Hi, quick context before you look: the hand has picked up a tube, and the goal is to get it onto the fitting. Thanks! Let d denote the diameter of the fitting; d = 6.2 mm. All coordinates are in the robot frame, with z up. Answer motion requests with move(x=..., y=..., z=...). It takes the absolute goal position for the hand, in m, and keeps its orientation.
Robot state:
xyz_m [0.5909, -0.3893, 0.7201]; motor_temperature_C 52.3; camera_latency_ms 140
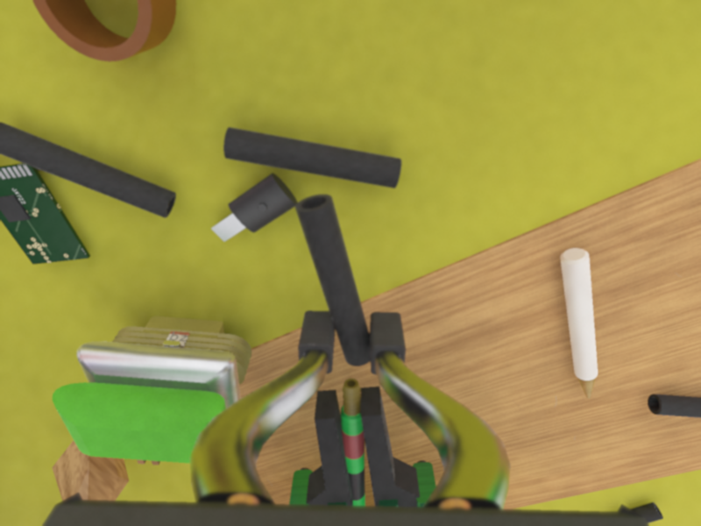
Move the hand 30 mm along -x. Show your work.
Now at [0.5909, -0.3893, 0.7201]
Move by [-0.0300, 0.0000, 0.0000]
x: 0.5909 - 0.0300 = 0.5609
y: -0.3893 + 0.0000 = -0.3893
z: 0.7201 + 0.0000 = 0.7201
Answer: move(x=0.5609, y=-0.3893, z=0.7201)
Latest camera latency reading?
140 ms
